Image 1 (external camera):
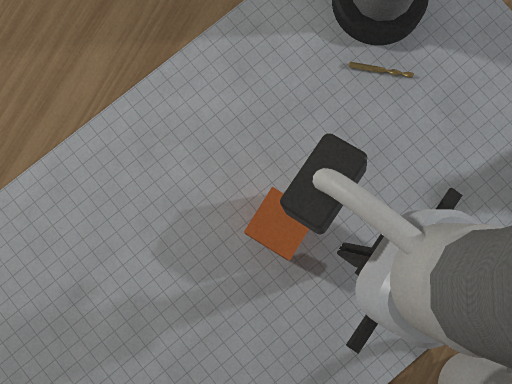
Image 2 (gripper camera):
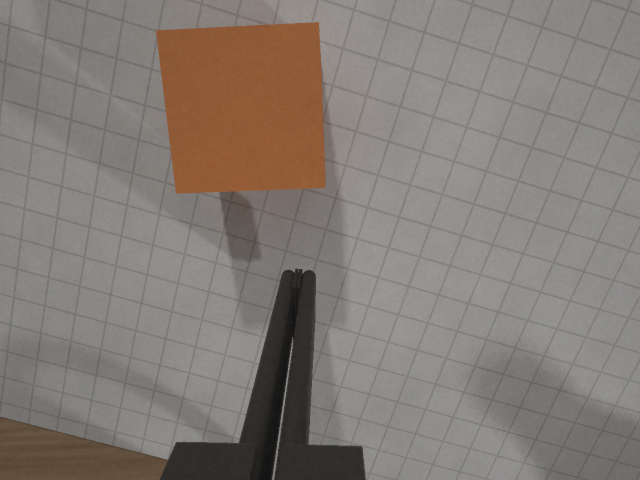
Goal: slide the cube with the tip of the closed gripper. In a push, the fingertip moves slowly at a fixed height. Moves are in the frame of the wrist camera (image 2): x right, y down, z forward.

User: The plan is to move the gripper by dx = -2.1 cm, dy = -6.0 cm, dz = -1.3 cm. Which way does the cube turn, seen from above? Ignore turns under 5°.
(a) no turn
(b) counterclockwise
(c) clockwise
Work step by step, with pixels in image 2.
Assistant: The push goes from [299, 294] to [239, 133].
In image 2, it goes mostly up.
The center of mass is at [257, 119].
The push's line passes left of the center of mass.
Pushing up, left of the center of mass, turns it clockwise.
Answer: c

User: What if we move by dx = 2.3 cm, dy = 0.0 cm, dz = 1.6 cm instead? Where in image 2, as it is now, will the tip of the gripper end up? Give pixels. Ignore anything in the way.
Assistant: [353, 288]
